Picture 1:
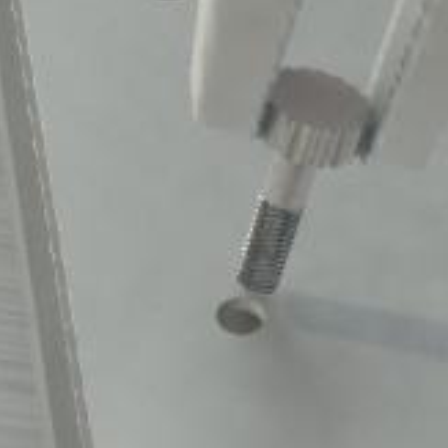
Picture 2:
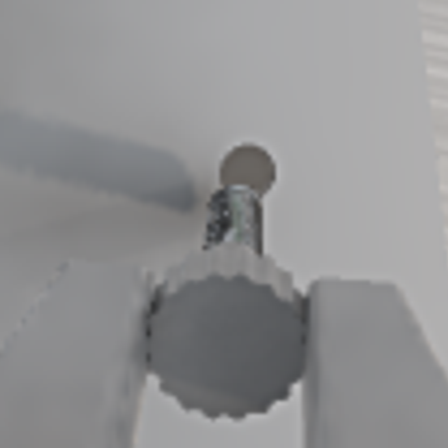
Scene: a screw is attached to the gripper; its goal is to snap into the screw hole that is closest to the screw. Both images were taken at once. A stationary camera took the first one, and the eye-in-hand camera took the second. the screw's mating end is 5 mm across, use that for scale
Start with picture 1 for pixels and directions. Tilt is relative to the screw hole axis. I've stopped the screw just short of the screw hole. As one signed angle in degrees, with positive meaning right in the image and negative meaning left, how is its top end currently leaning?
13°

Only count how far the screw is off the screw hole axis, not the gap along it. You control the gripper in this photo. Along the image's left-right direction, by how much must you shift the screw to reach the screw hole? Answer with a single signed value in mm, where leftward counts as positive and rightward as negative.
+1 mm

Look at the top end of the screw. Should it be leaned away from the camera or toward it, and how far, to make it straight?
Toward the camera, 14 degrees

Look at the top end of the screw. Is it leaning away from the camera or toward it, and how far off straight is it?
Away from the camera, 14 degrees

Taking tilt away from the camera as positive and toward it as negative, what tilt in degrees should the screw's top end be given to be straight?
-14°

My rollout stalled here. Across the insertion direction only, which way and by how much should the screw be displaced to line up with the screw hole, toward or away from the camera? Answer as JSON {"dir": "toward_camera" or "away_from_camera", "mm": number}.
{"dir": "toward_camera", "mm": 3}
